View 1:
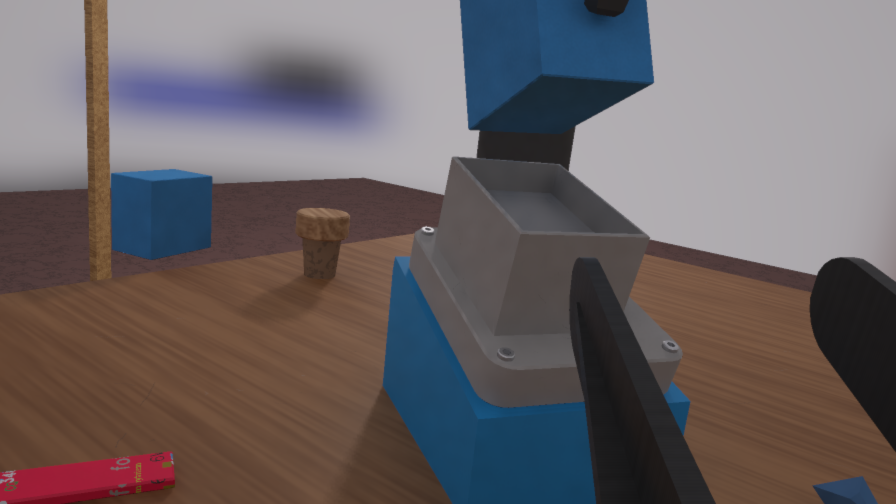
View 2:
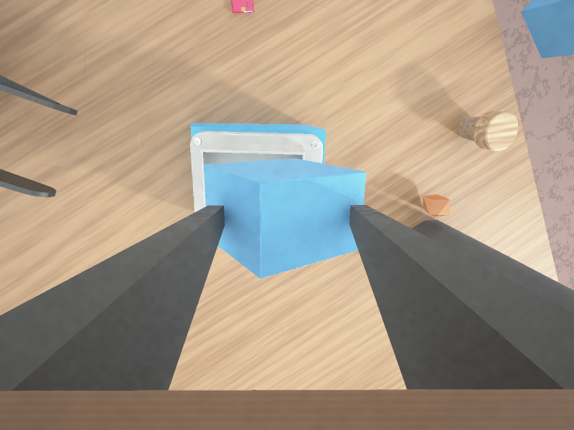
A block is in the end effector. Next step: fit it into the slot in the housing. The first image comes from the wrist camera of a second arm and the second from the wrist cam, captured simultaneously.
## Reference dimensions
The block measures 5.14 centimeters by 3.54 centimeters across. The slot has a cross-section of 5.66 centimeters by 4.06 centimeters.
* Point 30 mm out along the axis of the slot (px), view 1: (568, 101)
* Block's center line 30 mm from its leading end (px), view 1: (545, 15)
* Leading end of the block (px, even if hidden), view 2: (253, 195)
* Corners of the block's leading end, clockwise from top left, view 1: (470, 130), (543, 75), (652, 84), (560, 134)
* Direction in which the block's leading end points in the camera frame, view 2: [-0.57, -0.24, 0.79]
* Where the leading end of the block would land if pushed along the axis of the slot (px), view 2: (257, 183)
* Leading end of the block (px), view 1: (553, 109)

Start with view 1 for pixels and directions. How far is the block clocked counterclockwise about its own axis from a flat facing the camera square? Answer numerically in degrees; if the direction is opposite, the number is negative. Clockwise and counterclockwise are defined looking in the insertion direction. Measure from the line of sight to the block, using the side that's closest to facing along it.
31
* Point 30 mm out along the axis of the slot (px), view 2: (247, 202)
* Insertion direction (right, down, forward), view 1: [-0.18, 0.88, 0.44]
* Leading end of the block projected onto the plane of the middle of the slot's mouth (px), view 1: (532, 189)

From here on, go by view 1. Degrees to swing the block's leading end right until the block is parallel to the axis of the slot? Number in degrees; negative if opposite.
-19

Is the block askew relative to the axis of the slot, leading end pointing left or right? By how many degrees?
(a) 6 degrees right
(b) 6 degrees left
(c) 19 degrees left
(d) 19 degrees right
d

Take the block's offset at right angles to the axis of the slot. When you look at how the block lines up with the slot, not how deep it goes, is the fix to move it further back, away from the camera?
No

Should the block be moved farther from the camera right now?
No
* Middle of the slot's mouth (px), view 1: (543, 192)
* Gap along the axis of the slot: 26.6 mm
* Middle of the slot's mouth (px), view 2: (253, 188)

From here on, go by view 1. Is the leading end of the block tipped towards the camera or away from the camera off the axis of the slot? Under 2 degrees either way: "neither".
Towards

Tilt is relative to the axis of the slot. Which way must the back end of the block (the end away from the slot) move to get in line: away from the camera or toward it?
Toward it

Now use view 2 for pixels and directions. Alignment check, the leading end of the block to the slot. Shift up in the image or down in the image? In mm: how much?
Down, 2.7 mm

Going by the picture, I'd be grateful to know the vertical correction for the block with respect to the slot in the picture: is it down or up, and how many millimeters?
Down, 2.7 mm
